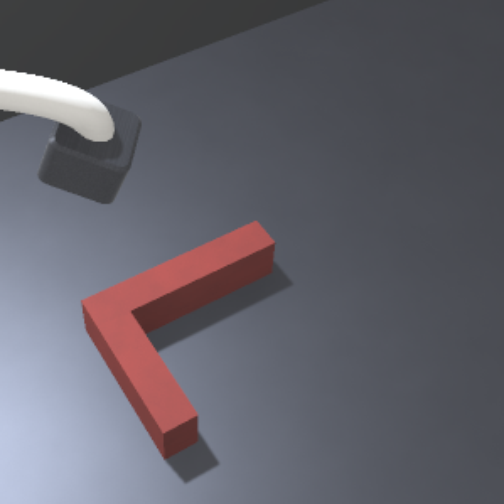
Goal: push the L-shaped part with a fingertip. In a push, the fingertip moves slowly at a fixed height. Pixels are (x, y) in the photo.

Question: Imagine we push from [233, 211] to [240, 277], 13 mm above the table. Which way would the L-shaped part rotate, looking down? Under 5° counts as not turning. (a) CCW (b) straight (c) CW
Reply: c

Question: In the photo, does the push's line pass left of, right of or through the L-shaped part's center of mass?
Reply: Right of it

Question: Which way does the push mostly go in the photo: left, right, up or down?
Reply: down
